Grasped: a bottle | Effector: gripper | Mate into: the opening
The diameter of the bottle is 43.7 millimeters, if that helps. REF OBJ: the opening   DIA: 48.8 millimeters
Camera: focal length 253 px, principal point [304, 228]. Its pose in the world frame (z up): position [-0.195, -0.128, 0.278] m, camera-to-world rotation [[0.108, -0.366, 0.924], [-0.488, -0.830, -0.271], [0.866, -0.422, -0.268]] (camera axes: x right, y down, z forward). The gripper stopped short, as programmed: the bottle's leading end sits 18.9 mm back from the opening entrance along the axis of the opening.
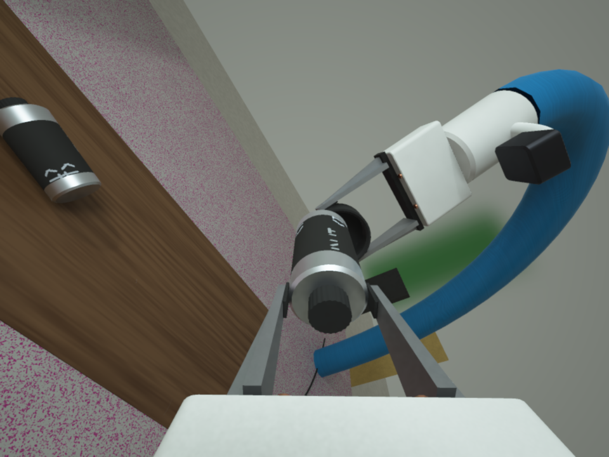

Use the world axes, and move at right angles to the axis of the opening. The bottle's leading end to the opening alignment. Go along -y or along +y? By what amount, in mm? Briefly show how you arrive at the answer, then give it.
Move right ≈ 14.6 mm, along [0.11, -0.22, 0.97]
Move to the far side ≈ 15.8 mm, along [-0.06, -0.97, -0.22]
y: 14.6 × -0.22 + 15.8 × -0.97 = -18.5 mm
Answer: -y, 18.5 mm
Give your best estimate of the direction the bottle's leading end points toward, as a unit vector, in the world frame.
[0.99, 0.09, -0.05]
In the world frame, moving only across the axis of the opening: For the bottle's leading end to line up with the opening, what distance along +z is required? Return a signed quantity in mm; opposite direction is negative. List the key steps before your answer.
Move right ≈ 14.6 mm, along [0.11, -0.22, 0.97]
Move to the far side ≈ 15.8 mm, along [-0.06, -0.97, -0.22]
z: 14.6 × 0.97 + 15.8 × -0.22 = 10.7 mm
Answer: 10.7
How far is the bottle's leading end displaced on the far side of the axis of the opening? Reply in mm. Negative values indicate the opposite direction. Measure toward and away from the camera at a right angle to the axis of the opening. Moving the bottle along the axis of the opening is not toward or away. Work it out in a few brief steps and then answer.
Leading end at [321, 233], opening at [340, 238]
Gap along the axis ≈ 18.9 mm
Pushed straight in, it lands at [320, 226]
Its miss has a component of 16.3 px to the near side
Scale that way ≈ 1.03 px/mm
Offset = 16.3 / 1.03 = 15.8 mm
Answer: -15.8
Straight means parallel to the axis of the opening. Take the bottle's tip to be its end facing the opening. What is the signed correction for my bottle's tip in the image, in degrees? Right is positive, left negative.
-2°
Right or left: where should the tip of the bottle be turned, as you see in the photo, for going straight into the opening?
left
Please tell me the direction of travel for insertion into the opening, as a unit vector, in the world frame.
[0.99, -0.03, -0.12]
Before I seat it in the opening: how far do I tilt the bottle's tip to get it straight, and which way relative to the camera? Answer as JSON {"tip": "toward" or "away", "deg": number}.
{"tip": "away", "deg": 8}
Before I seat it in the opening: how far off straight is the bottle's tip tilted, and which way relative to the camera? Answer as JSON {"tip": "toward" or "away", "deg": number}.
{"tip": "toward", "deg": 8}
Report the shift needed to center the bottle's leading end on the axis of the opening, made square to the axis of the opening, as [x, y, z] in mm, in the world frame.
[0.7, -18.7, 10.7]
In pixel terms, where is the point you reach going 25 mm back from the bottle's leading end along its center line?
[323, 247]
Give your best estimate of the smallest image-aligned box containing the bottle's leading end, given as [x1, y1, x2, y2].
[298, 211, 345, 253]
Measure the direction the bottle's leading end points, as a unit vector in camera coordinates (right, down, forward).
[0.02, -0.41, 0.91]
